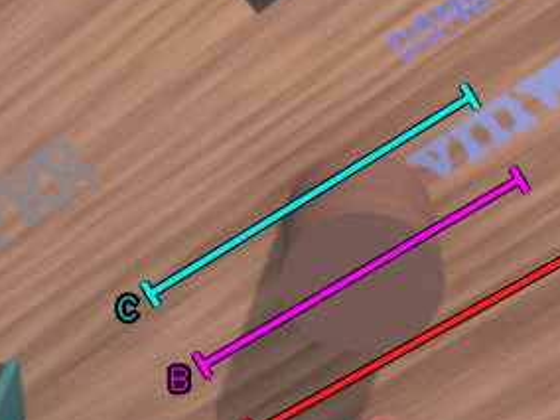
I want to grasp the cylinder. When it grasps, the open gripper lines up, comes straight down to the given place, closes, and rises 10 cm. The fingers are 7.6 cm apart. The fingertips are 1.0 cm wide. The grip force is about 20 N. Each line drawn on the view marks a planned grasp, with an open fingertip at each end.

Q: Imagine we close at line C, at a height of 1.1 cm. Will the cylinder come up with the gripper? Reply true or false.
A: false
